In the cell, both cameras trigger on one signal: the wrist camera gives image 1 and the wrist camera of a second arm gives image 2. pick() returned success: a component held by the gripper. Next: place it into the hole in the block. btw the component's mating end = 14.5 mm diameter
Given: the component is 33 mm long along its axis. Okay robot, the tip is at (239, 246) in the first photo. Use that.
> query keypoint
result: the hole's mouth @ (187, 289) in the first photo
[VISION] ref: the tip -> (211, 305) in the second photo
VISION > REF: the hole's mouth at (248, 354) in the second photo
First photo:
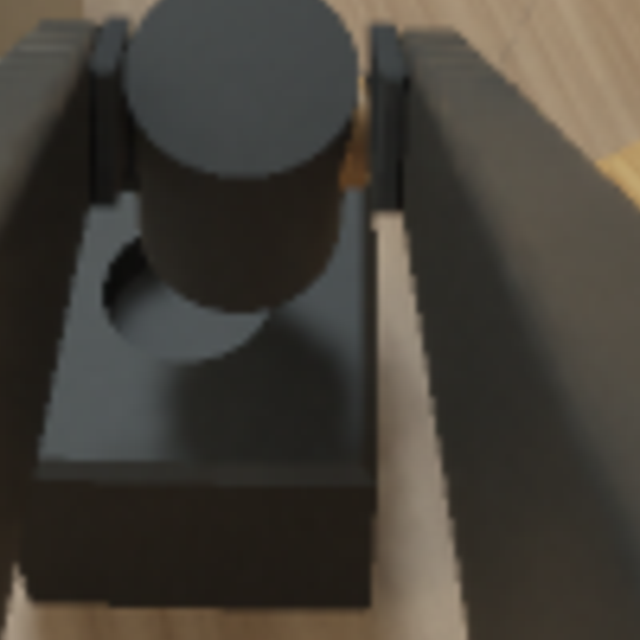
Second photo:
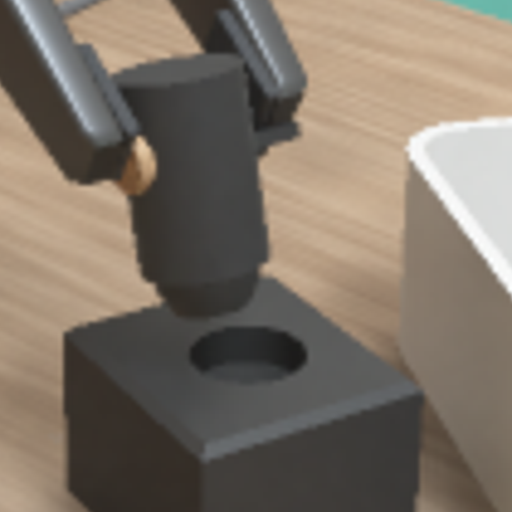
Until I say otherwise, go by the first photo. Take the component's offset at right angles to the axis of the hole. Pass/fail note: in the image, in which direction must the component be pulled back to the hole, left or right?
Left
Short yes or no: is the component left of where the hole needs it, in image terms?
No
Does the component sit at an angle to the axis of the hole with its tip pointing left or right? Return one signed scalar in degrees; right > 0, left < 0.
-1.1
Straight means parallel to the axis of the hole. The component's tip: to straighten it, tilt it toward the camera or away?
Toward, by 13.4°.
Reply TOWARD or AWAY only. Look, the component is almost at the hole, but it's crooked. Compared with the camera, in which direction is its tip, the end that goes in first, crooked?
AWAY
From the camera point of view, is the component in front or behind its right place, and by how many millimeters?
In front, 2 mm
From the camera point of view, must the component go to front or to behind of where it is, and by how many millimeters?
To behind, 2 mm
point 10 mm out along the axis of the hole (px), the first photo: (182, 225)
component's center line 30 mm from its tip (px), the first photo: (241, 88)
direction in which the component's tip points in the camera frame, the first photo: [-0.03, 0.48, 0.88]
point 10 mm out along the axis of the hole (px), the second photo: (249, 289)
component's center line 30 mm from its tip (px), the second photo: (179, 91)
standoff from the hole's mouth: 8 mm
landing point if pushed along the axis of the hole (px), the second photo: (211, 360)
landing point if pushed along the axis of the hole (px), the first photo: (241, 300)
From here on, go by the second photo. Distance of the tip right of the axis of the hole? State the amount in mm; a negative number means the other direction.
-5
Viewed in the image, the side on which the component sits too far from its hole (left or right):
Left
